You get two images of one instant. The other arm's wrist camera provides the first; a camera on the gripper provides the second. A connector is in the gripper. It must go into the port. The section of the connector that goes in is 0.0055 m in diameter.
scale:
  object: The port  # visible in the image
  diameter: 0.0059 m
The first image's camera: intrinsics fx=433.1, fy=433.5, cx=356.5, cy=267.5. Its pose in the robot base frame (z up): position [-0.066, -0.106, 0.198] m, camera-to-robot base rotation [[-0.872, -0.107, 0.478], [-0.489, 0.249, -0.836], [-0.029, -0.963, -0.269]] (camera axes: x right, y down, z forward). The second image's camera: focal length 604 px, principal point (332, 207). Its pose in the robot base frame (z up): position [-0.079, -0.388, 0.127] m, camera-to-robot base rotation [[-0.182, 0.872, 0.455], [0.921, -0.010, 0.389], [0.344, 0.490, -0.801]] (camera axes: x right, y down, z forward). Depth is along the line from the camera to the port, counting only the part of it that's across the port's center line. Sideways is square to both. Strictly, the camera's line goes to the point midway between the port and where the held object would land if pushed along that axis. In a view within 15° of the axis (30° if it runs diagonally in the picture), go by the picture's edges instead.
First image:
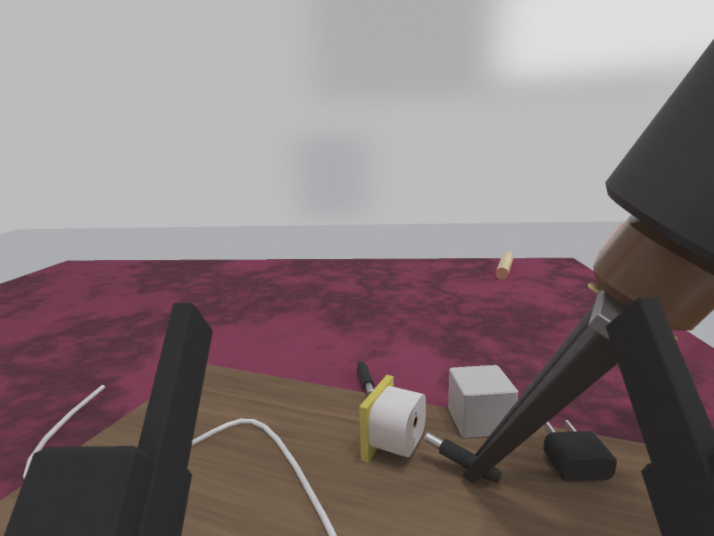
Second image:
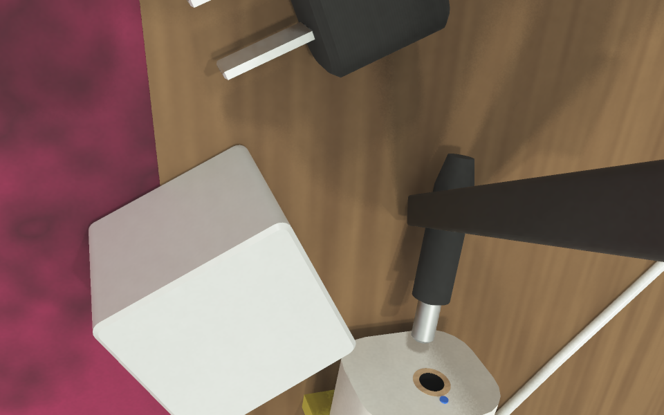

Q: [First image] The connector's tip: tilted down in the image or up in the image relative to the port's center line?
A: up
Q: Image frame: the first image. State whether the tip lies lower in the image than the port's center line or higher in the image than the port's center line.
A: lower
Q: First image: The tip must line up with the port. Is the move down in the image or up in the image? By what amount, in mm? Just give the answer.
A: 6.2 mm up
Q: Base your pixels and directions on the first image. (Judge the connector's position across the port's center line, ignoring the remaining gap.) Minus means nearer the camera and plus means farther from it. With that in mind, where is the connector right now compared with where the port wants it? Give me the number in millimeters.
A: +4.8 mm
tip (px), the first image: (425, 436)
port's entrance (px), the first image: (415, 421)
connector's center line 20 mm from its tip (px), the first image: (457, 454)
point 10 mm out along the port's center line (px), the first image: (431, 426)
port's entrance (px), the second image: (431, 382)
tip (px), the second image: (421, 339)
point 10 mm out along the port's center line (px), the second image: (441, 349)
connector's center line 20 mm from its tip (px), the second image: (438, 261)
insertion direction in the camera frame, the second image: [-0.15, 0.87, 0.47]
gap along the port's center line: 6.1 mm
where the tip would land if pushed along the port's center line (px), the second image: (416, 358)
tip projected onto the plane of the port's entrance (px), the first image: (415, 433)
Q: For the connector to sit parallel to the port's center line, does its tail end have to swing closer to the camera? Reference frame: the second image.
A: yes
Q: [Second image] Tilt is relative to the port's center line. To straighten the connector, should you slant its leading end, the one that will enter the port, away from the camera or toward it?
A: away
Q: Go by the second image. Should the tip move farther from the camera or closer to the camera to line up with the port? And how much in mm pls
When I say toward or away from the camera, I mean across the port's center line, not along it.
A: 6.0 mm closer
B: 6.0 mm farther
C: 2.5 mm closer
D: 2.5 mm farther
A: A
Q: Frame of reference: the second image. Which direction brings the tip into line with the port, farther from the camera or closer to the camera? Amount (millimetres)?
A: 6.0 mm closer
